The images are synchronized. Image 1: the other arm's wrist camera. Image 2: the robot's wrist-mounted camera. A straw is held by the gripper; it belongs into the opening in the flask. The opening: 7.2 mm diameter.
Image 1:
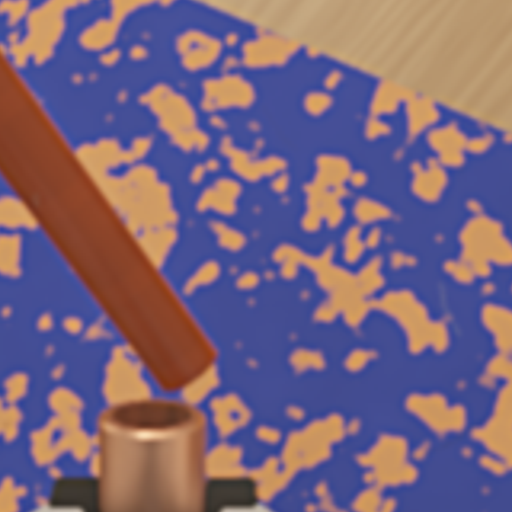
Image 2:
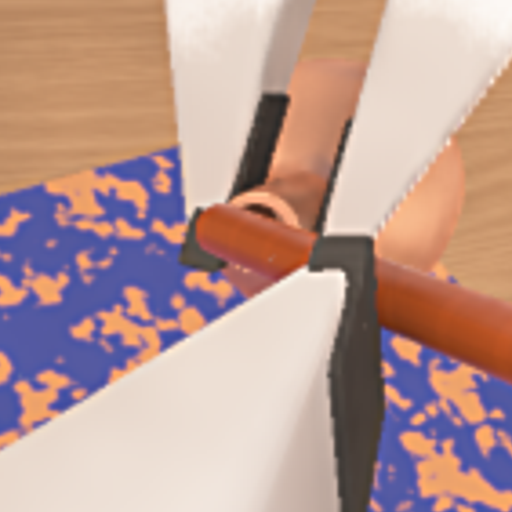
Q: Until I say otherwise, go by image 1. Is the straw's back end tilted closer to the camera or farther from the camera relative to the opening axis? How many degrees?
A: Closer, 7°
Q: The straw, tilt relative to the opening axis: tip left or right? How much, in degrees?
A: Right, 34°
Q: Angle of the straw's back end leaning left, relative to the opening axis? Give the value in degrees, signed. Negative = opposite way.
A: 34
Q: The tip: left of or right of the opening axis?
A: Right
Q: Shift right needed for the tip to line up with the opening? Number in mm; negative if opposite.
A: -3.4
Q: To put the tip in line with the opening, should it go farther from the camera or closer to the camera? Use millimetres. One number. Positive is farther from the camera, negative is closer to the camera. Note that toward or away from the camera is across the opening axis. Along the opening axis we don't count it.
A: 0.2
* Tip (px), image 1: (189, 370)
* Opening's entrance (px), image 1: (151, 414)
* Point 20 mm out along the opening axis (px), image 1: (150, 194)
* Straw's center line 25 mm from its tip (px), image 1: (20, 139)
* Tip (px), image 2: (220, 229)
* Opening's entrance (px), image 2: (256, 234)
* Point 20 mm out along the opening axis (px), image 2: (218, 258)
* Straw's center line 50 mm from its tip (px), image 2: (444, 317)
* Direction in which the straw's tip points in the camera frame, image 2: [-0.58, -0.11, 0.81]
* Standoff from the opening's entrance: 4.3 mm
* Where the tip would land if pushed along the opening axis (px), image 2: (229, 224)
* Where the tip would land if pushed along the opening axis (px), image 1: (189, 415)
